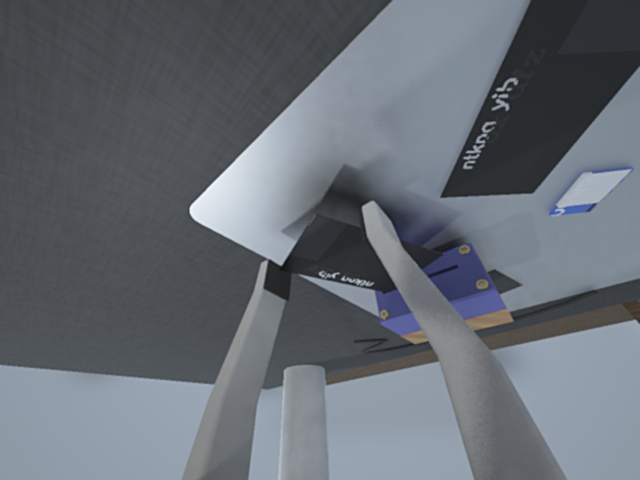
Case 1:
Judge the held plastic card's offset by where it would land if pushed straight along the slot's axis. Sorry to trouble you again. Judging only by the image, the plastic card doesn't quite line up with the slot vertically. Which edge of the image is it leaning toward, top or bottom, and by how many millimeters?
Bottom, 2.0 mm
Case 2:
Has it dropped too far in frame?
Yes
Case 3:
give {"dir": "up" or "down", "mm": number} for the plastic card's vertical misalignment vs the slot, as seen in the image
{"dir": "down", "mm": 2.0}
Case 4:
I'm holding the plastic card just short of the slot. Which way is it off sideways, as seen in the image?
Right.
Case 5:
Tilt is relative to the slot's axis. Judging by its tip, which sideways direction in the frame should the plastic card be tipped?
Left
